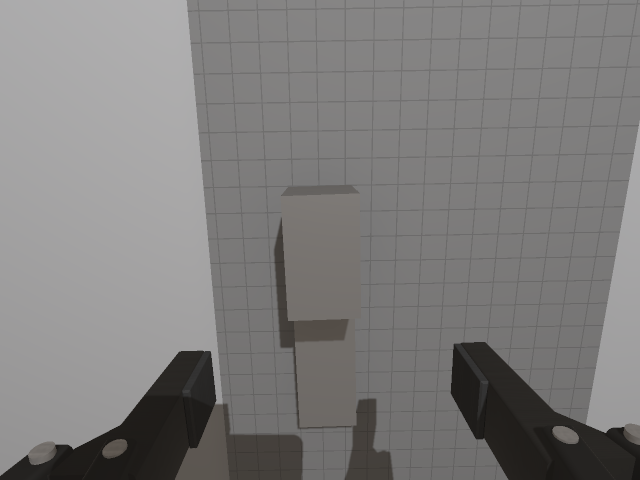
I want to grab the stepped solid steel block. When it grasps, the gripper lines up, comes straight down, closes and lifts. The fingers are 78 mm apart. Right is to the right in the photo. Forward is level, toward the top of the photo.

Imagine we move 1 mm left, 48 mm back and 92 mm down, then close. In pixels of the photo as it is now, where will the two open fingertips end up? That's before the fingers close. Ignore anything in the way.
(259, 356) and (389, 352)

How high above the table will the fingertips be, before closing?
14 mm

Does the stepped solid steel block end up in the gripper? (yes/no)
no
